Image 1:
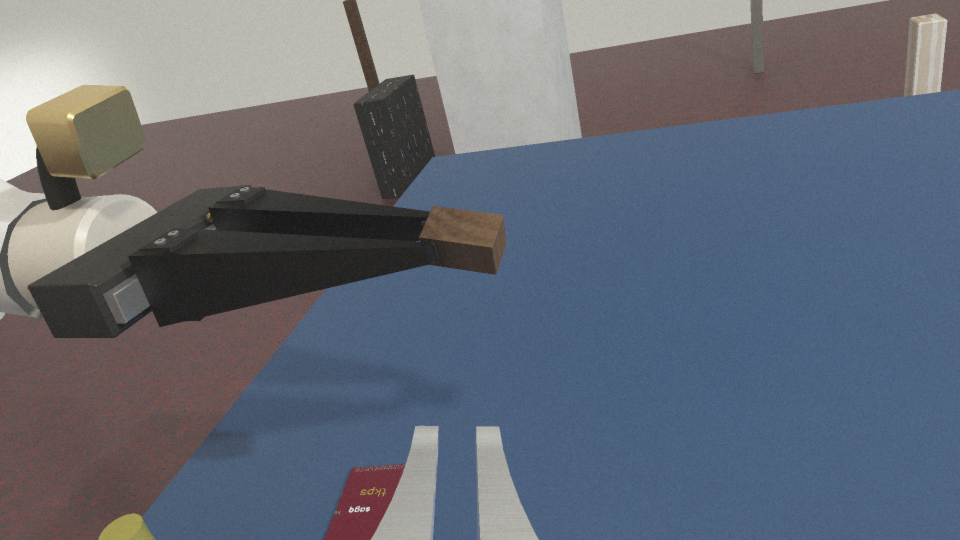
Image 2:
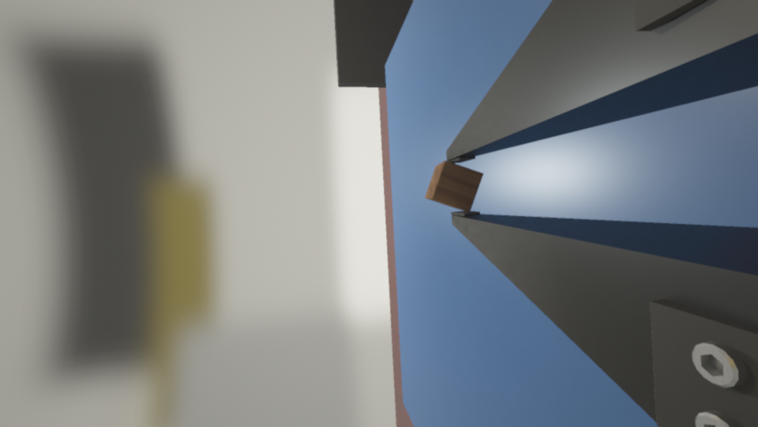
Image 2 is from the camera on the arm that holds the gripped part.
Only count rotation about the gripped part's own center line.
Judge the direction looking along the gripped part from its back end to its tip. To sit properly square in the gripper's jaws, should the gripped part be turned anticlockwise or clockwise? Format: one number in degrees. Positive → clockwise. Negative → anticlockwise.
-24.2
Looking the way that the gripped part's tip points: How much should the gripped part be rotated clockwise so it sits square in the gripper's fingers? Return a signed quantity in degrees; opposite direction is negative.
-24.2
